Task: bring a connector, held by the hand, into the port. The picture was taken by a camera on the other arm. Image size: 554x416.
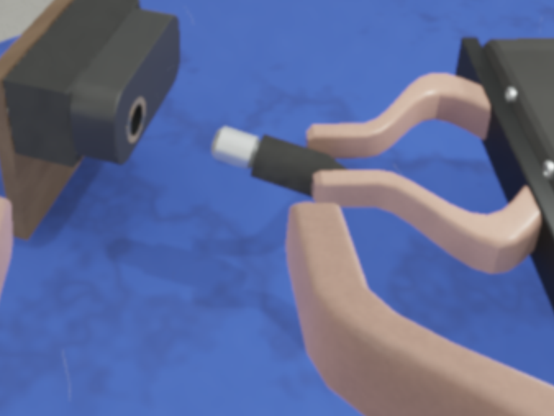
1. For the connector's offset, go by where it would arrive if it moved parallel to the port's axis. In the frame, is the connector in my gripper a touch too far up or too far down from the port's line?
down

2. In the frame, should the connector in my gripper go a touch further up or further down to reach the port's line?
up

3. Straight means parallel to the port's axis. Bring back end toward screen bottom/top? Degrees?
Toward screen top, 6°

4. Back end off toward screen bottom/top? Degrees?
Toward screen bottom, 6°

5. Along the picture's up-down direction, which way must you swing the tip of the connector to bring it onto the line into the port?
Downward

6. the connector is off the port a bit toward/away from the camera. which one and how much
toward, 8 mm
